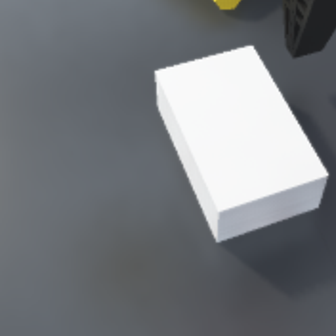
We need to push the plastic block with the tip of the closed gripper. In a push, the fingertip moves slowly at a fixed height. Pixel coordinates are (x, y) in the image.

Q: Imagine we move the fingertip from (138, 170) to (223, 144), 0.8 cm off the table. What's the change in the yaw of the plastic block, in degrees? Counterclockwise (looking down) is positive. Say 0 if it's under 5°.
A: 0
